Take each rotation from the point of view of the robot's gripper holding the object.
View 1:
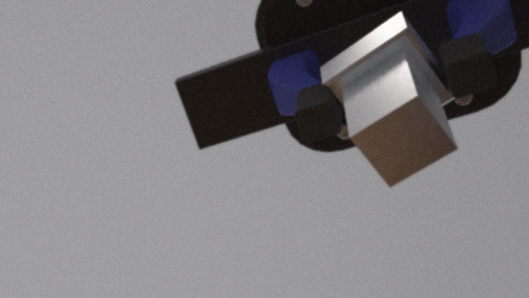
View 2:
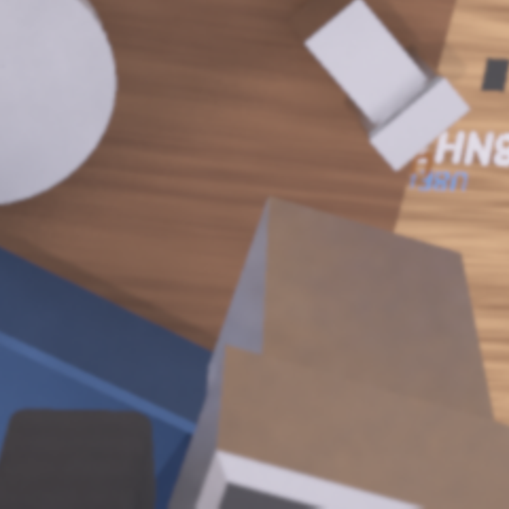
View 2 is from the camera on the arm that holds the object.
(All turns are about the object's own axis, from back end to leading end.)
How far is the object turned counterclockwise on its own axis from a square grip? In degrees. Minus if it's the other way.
-18
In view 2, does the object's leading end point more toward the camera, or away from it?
away
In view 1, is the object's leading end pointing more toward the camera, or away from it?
toward
